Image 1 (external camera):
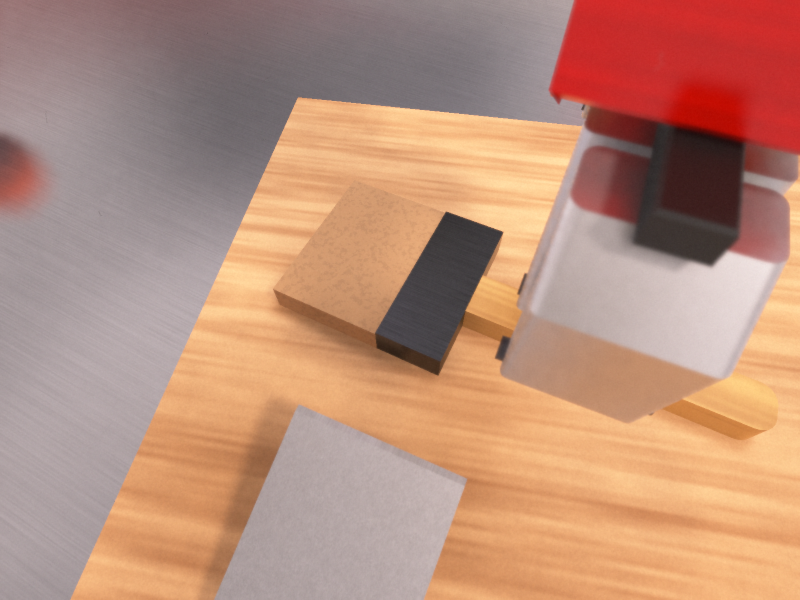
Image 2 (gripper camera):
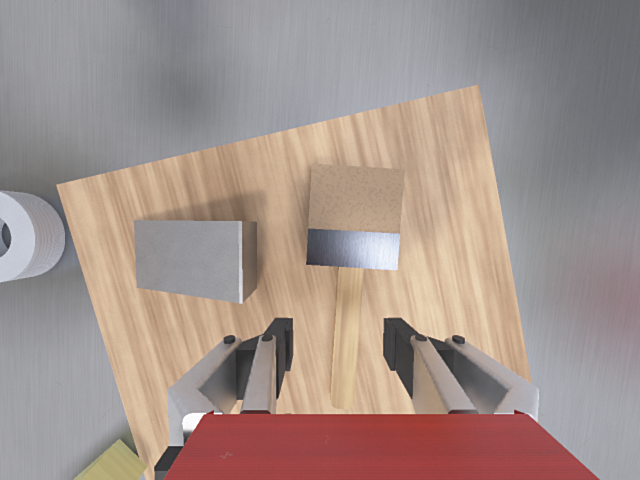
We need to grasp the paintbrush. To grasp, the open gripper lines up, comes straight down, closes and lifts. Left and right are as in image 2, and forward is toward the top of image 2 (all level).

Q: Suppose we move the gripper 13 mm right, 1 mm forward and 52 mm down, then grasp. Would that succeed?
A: Yes.
